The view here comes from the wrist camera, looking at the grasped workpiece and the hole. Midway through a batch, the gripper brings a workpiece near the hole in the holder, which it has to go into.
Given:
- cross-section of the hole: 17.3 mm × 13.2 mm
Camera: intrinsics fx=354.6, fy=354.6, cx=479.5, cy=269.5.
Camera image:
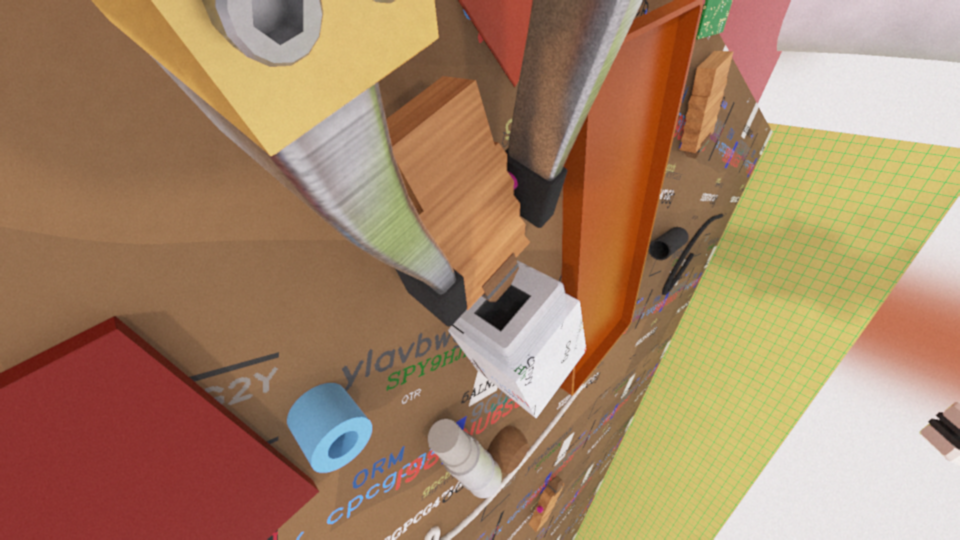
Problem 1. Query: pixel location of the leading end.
[497, 288]
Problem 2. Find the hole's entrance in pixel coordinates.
[502, 304]
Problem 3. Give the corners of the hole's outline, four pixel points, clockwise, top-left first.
[503, 281], [529, 296], [500, 330], [475, 313]
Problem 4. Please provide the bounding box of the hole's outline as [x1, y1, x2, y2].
[475, 281, 529, 330]
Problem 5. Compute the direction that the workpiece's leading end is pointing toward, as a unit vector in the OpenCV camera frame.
[0.28, 0.60, 0.75]
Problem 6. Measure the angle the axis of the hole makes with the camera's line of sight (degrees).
35.1°
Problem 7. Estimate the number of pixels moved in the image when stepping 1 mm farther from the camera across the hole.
2.1
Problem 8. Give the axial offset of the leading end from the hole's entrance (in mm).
11 mm
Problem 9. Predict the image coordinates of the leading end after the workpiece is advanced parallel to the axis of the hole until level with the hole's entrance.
[504, 304]
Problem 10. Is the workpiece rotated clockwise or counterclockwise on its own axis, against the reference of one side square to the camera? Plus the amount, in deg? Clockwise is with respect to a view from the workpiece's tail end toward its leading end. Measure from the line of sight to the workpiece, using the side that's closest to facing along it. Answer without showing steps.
Counterclockwise, 30.0°
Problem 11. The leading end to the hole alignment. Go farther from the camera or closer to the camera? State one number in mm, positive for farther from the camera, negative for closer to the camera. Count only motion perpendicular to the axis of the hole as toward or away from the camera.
0
